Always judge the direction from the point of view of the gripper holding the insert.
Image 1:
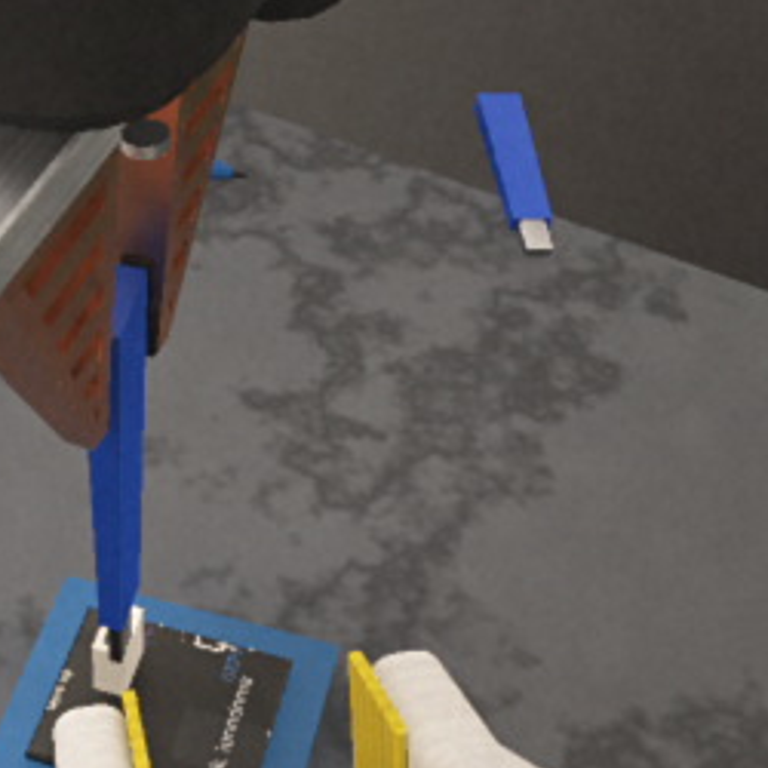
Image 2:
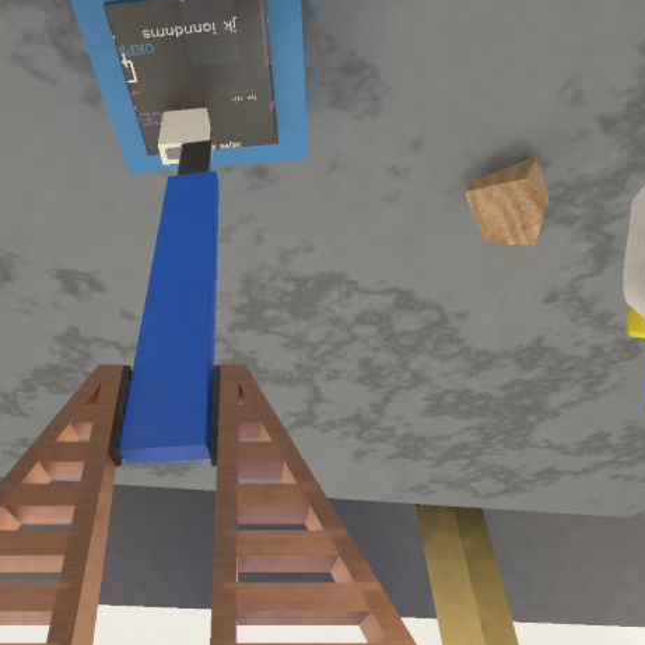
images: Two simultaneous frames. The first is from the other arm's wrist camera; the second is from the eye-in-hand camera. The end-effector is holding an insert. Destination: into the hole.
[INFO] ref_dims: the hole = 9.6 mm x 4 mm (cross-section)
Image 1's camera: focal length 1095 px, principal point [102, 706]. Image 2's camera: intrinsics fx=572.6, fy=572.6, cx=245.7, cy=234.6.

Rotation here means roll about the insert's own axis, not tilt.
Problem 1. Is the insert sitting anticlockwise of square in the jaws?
Yes
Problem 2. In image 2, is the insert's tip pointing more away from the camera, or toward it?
Away
